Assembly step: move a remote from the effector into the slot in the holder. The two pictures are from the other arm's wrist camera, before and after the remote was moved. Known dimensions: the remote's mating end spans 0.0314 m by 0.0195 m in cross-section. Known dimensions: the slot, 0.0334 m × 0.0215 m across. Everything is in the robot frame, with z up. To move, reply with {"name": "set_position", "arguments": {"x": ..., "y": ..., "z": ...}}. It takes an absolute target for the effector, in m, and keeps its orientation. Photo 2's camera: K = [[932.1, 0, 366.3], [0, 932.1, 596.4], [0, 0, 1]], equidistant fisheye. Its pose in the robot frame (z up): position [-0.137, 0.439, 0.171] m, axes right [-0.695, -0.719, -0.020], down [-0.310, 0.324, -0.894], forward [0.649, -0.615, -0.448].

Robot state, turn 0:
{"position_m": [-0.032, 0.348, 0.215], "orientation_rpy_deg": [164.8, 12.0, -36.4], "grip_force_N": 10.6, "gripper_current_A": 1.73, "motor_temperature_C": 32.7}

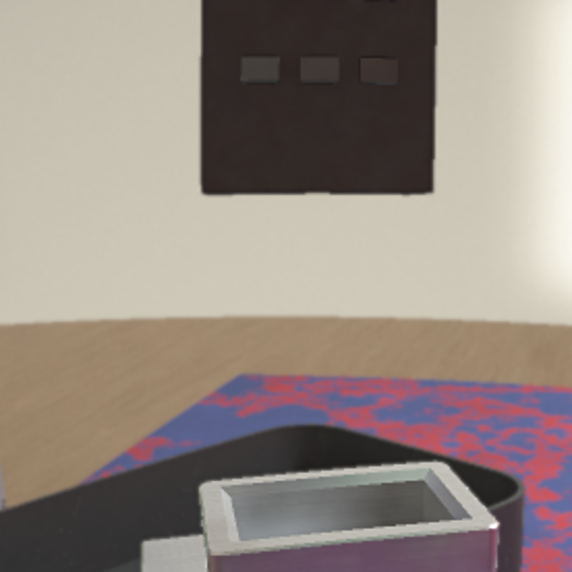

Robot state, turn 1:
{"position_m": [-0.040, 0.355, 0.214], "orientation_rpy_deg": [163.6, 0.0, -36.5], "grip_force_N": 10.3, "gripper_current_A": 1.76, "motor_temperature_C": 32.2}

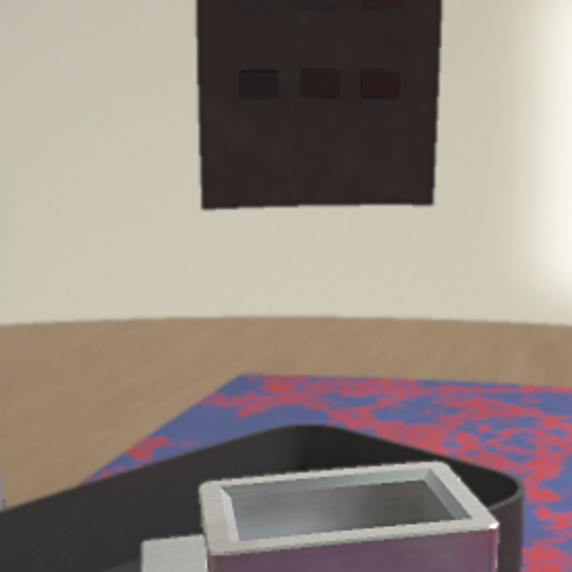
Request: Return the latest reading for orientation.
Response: [163.6, 0.0, -36.5]

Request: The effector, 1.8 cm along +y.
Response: {"name": "set_position", "arguments": {"x": -0.040, "y": 0.373, "z": 0.214}}

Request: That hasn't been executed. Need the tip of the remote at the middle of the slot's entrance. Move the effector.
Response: {"name": "set_position", "arguments": {"x": -0.041, "y": 0.353, "z": 0.166}}

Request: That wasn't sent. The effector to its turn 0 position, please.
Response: {"name": "set_position", "arguments": {"x": -0.032, "y": 0.348, "z": 0.215}}
